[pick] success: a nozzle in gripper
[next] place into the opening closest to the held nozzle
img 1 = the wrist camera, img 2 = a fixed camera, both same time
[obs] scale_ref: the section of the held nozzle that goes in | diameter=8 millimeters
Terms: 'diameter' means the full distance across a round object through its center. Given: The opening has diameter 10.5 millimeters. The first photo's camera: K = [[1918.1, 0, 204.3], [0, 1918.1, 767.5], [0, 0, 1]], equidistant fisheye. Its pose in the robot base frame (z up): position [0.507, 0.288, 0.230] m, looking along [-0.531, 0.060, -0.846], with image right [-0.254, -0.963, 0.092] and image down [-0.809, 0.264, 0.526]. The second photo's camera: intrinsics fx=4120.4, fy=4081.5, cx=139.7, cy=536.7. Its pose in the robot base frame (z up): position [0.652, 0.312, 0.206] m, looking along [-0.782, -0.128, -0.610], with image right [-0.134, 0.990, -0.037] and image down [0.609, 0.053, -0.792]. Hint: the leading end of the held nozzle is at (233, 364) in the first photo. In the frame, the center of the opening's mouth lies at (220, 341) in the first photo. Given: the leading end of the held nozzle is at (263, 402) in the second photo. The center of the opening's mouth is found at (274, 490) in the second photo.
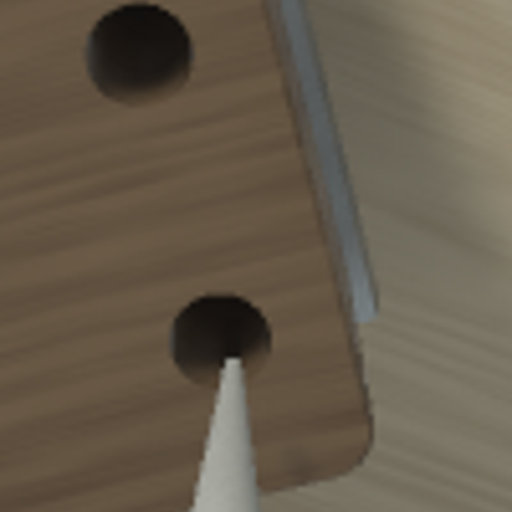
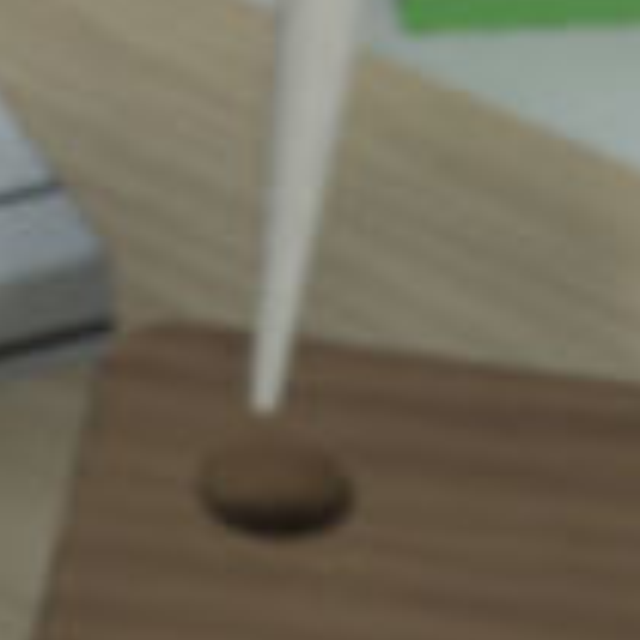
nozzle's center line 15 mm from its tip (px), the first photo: (230, 427)
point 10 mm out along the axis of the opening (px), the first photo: (219, 377)
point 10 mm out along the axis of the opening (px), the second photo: (288, 367)
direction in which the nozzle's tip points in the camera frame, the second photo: [-0.10, 0.79, 0.60]
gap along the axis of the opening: 6.8 mm
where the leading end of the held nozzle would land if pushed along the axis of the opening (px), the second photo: (254, 485)
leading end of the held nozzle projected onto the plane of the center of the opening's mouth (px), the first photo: (233, 340)
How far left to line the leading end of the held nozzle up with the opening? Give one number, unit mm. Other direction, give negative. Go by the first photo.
1.3
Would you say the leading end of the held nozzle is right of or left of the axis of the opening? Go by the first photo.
right
